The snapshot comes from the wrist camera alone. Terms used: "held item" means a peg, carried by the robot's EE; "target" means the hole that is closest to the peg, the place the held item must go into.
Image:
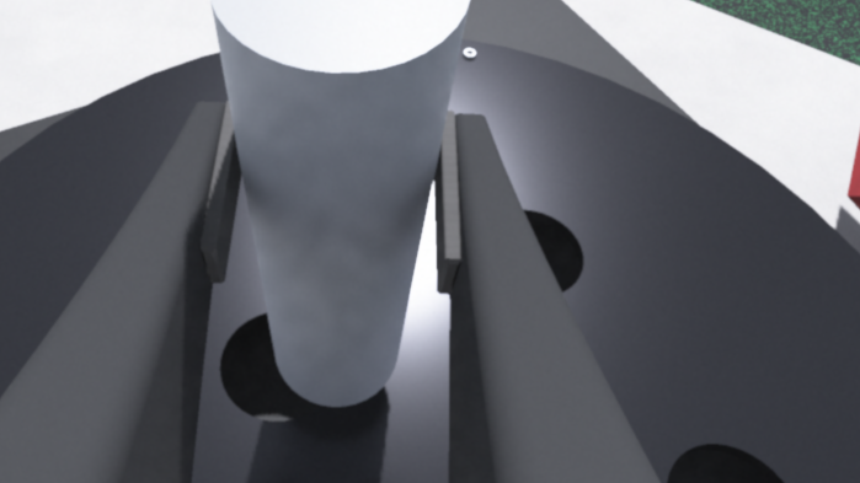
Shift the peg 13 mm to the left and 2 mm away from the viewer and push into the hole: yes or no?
No. Tilt the peg's tail end 4 deg away from the viewer, pivoting on its tip. Then make that move, and guide it straight in.

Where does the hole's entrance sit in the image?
(279, 363)

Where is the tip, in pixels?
(336, 345)

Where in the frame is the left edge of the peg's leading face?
(274, 348)

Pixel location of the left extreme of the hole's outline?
(219, 366)

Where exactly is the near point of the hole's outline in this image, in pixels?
(280, 421)

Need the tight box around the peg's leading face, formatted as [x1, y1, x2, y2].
[274, 289, 398, 406]

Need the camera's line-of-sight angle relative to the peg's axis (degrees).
22 deg

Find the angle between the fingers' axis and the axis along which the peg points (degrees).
90 deg

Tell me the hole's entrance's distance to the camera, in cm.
16.7 cm

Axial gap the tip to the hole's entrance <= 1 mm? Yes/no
No

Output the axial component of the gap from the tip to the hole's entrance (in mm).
11 mm

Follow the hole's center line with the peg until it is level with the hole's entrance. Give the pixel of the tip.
(335, 367)
